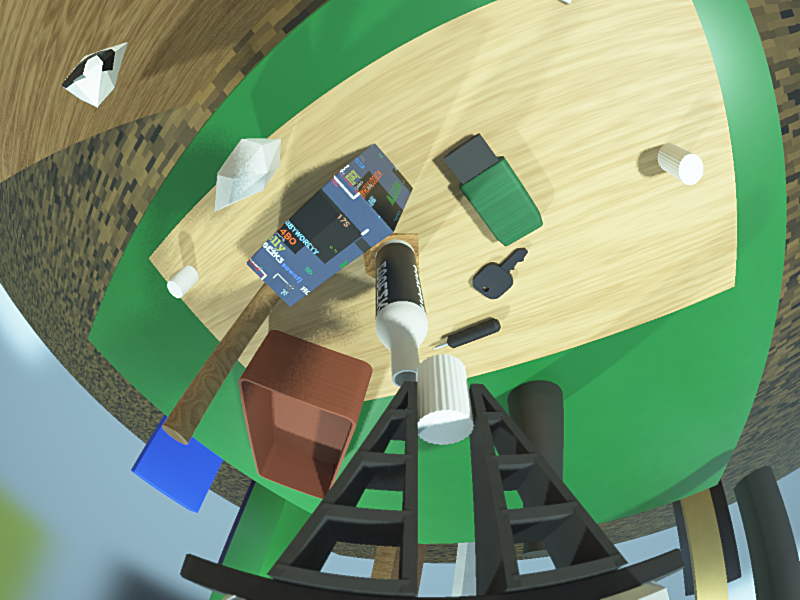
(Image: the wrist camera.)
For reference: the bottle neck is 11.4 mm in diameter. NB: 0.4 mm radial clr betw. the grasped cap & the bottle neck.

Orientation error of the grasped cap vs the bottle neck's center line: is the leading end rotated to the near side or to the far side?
far side
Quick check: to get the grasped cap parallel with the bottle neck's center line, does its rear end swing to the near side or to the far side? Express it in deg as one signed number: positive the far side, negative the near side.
6
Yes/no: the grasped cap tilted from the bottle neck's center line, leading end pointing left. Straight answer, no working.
no
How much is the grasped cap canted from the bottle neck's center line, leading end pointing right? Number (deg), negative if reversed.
5
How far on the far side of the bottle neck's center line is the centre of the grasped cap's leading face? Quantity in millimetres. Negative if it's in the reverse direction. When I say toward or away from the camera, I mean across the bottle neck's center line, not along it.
-12.4
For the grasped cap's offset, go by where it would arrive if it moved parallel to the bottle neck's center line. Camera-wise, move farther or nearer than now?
Farther
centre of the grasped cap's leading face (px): (440, 372)
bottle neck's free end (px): (406, 379)
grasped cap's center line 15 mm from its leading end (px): (443, 407)
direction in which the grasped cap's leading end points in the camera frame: [0.04, -0.52, 0.86]
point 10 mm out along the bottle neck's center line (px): (408, 400)
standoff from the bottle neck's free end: 9.6 mm
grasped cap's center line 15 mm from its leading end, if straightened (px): (447, 409)
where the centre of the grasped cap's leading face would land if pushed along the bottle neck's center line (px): (436, 352)
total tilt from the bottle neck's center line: 8 degrees
